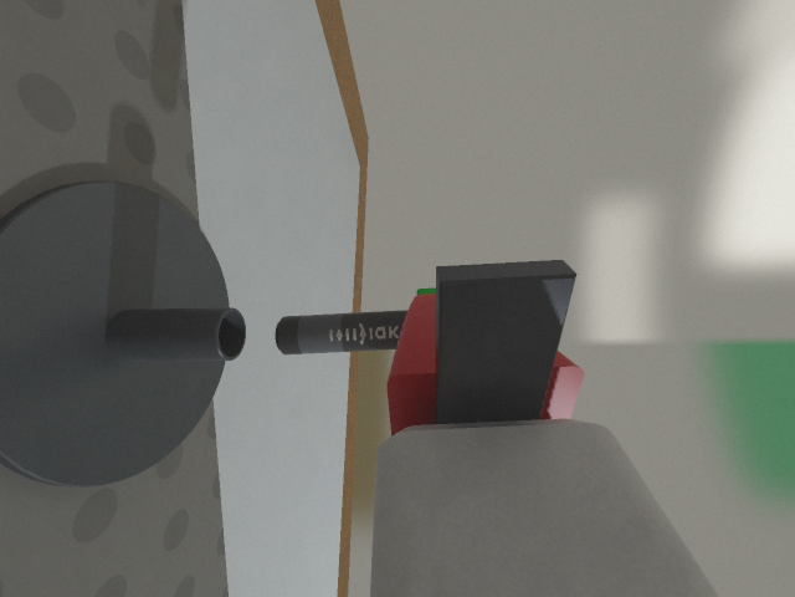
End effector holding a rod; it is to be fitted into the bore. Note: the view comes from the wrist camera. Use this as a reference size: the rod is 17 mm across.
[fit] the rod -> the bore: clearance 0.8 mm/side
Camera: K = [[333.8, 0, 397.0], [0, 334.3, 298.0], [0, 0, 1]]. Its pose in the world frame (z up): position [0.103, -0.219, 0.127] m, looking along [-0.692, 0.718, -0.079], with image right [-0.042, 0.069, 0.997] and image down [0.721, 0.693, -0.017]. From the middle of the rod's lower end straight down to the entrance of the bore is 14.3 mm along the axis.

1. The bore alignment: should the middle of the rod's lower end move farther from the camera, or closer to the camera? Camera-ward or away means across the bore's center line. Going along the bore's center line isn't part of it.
closer
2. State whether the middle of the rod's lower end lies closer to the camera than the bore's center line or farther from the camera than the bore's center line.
farther
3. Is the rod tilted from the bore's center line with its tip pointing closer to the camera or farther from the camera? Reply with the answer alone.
closer
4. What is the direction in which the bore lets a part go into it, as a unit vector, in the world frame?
[0.00, 0.00, -1.00]
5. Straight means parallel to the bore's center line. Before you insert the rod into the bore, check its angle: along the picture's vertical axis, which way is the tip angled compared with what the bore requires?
Down
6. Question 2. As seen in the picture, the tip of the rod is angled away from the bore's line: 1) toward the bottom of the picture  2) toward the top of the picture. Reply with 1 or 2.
1
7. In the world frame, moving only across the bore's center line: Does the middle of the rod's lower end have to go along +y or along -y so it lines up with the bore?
-y
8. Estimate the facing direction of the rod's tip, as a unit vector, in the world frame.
[0.07, -0.02, -1.00]
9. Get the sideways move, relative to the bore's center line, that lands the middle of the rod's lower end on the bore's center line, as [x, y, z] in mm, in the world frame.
[7.5, -11.1, 0.0]
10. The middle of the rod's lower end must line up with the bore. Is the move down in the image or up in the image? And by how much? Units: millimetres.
up, 0.9 mm
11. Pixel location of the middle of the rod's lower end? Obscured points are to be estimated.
(280, 335)
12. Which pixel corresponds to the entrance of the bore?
(232, 334)
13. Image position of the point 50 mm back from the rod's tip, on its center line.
(393, 330)
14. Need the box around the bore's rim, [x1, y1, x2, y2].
[218, 311, 244, 357]
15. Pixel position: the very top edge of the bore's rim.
(233, 311)
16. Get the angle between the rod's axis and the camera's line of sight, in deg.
69.5°
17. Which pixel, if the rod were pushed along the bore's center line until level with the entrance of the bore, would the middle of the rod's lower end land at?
(249, 336)
